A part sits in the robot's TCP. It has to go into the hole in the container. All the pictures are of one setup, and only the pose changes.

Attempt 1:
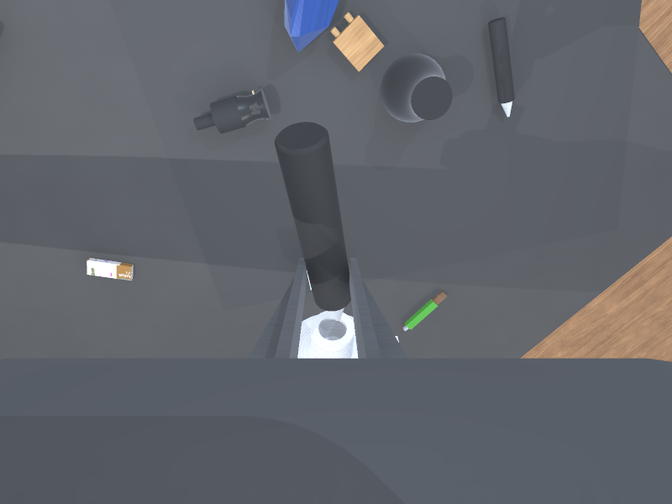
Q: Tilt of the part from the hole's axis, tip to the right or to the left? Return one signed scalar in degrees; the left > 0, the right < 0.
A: -7

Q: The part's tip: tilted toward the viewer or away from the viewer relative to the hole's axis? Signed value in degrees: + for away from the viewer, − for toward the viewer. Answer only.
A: +1
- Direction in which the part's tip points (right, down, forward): [0.13, 0.68, 0.72]
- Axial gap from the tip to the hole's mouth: 1 mm

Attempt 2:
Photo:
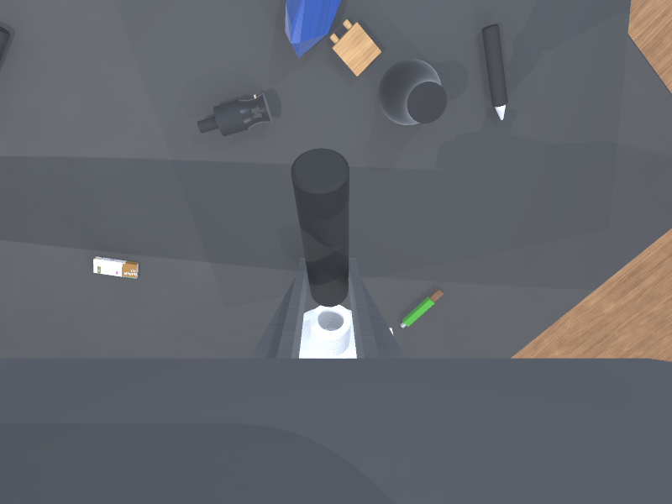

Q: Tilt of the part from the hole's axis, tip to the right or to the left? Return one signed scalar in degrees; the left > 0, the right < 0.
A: -2

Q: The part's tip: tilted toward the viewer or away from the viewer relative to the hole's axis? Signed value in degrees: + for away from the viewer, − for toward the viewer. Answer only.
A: +13
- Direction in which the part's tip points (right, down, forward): [0.04, 0.51, 0.86]
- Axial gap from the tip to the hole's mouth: 11 mm

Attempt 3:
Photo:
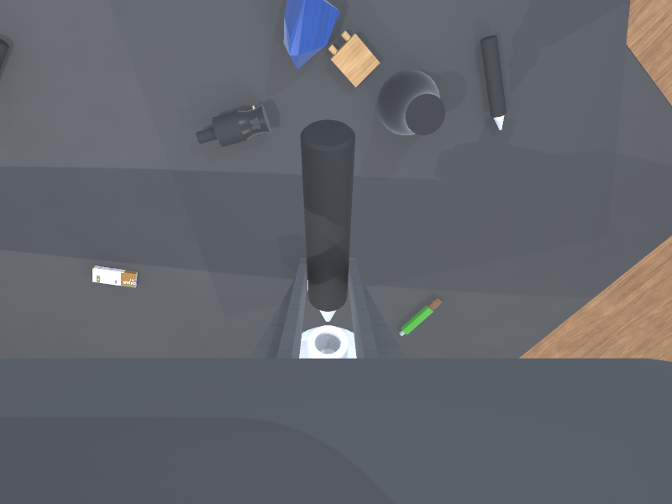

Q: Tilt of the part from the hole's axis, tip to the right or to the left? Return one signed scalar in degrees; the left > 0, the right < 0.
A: 0

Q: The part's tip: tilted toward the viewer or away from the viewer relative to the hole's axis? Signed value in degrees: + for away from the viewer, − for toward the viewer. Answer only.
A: 0
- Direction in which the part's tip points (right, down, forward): [0.00, 0.69, 0.72]
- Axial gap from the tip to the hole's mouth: 18 mm

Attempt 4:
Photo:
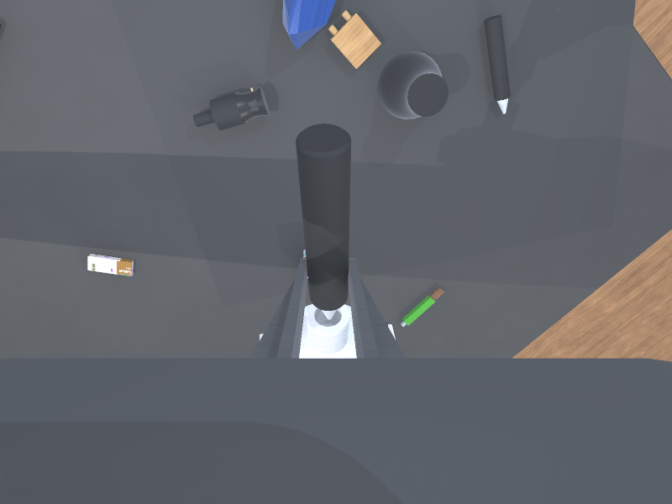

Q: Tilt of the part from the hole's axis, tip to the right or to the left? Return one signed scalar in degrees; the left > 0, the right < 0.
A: -1

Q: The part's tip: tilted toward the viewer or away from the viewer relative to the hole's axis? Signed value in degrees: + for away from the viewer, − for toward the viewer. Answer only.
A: +2
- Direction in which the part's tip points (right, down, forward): [0.02, 0.66, 0.75]
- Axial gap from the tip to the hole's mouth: 1 mm

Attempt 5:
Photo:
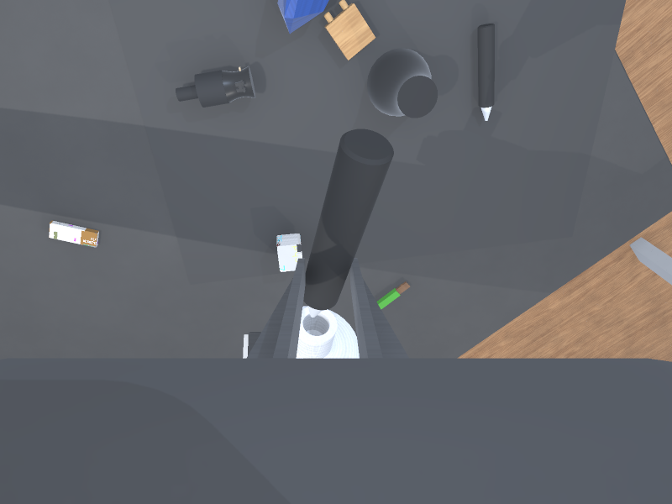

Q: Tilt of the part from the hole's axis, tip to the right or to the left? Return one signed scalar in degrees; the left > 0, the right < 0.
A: +4
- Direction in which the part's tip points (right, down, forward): [-0.19, 0.63, 0.75]
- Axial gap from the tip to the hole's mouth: 7 mm

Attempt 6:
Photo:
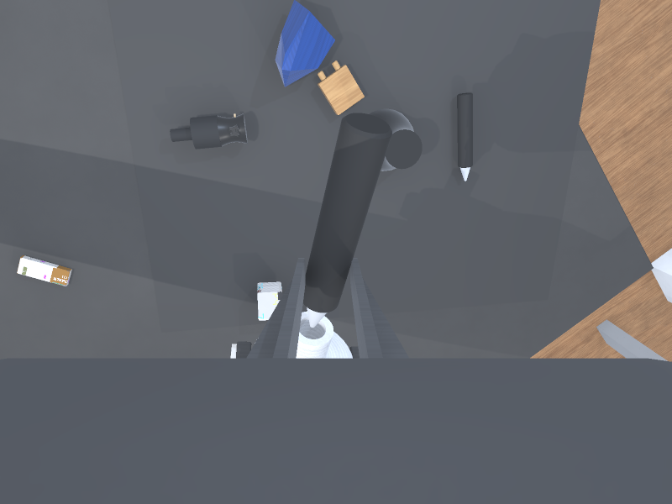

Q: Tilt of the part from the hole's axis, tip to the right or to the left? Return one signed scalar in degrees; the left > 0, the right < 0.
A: 0

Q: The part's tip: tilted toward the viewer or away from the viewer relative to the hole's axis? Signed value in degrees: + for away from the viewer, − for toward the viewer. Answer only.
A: 0
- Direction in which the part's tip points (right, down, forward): [-0.20, 0.76, 0.62]
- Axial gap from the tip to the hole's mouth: 2 mm

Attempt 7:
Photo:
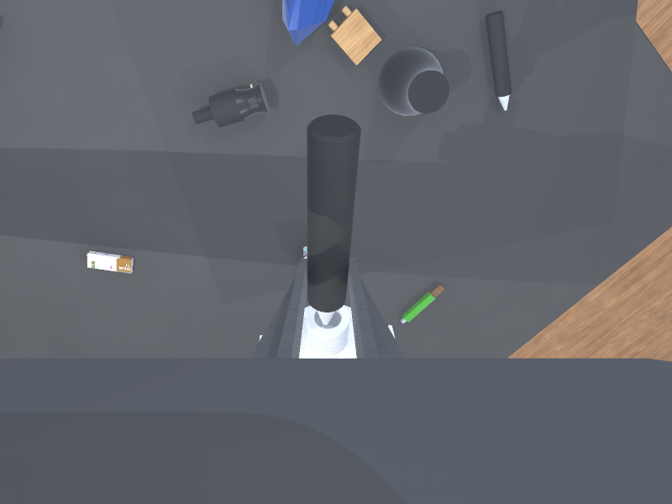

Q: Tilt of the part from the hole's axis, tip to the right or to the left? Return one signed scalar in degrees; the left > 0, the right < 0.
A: +2

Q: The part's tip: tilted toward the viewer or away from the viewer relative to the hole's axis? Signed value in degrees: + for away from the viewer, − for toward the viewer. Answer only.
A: -4
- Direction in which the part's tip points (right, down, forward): [-0.03, 0.73, 0.68]
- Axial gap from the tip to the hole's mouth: 1 mm

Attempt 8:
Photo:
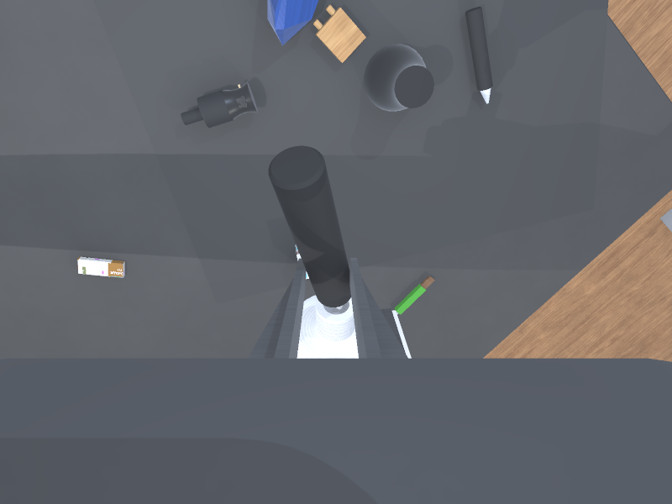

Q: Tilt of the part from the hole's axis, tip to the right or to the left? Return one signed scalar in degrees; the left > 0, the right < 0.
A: -8

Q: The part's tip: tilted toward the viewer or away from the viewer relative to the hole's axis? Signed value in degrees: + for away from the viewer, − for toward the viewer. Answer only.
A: +11
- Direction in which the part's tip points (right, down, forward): [0.15, 0.53, 0.84]
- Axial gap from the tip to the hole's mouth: 3 mm
